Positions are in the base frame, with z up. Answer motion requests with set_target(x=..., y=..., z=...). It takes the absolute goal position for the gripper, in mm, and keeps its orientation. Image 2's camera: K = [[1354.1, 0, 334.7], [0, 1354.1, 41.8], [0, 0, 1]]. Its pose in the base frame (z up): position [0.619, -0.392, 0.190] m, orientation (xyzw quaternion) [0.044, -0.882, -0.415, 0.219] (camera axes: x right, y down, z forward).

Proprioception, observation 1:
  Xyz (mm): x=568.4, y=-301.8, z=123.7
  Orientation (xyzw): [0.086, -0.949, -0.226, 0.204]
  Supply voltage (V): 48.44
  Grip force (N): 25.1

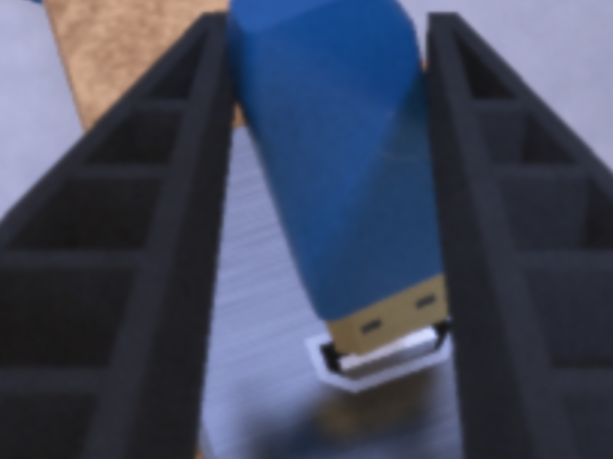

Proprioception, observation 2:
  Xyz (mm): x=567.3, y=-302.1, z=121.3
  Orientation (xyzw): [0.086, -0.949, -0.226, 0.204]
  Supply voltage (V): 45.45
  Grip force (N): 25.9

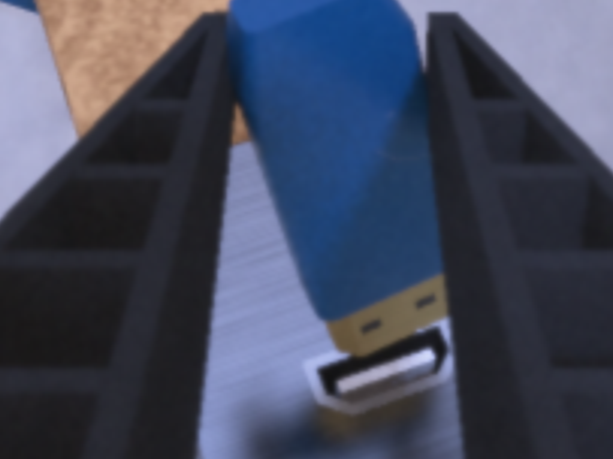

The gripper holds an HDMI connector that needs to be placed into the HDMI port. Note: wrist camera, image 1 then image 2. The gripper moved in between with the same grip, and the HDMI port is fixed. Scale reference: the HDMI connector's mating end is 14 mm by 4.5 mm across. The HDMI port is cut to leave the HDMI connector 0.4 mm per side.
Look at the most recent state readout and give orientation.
[0.086, -0.949, -0.226, 0.204]

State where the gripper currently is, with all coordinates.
x=567.3, y=-302.1, z=121.3

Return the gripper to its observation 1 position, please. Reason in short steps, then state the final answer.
Now at x=567.3, y=-302.1, z=121.3
Move by x=1.1, y=0.3, z=2.4
x: 567.3 + 1.1 = 568.4
y: -302.1 + 0.3 = -301.8
z: 121.3 + 2.4 = 123.7
So: set_target(x=568.4, y=-301.8, z=123.7)
